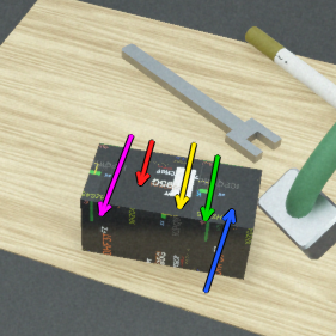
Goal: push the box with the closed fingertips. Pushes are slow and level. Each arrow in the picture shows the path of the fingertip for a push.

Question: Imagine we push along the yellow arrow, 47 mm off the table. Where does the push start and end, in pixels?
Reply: From [194, 144] to [179, 206]

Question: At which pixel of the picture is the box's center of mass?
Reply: [170, 210]

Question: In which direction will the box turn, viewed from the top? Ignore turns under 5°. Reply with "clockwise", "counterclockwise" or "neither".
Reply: clockwise
